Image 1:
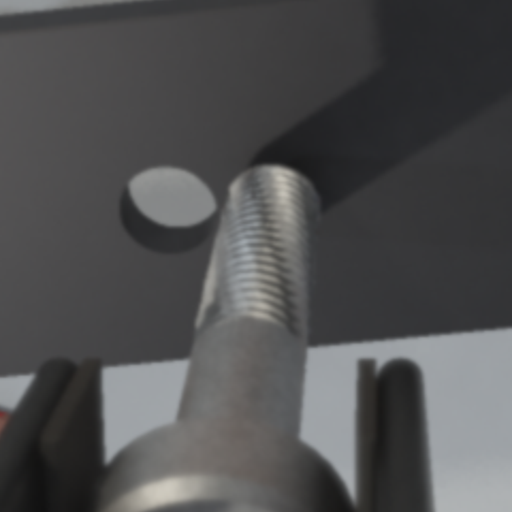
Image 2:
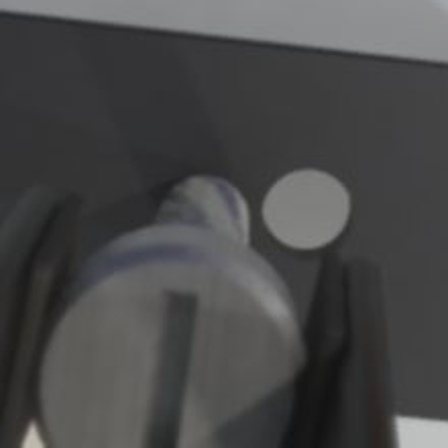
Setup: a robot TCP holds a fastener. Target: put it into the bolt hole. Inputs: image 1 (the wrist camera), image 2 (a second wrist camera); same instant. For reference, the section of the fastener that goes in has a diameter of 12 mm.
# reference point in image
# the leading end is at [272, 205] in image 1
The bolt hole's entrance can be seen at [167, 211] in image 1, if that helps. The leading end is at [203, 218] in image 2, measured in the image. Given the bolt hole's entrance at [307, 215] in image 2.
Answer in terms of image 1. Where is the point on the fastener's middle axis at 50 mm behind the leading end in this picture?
[233, 461]
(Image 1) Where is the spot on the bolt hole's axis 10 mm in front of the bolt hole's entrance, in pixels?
[155, 249]
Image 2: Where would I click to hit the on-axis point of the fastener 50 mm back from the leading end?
[180, 325]
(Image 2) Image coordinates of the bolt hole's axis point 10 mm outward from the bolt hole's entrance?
[310, 231]
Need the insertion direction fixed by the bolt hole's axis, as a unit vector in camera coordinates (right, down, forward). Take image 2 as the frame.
[-0.05, 0.00, 1.00]
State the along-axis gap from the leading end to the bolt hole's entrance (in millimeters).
3.7 mm
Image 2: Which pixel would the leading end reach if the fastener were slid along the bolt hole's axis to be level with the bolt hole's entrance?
[205, 212]
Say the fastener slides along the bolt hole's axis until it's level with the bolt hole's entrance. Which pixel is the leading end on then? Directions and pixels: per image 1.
[274, 192]
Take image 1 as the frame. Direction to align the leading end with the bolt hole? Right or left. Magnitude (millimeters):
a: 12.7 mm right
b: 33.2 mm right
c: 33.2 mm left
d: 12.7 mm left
d
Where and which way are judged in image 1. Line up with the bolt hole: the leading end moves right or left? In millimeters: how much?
Left, 12.7 mm
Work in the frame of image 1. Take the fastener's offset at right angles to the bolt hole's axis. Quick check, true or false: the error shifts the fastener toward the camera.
True
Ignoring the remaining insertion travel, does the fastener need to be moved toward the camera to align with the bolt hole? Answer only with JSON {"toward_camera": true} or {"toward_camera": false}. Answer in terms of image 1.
{"toward_camera": false}
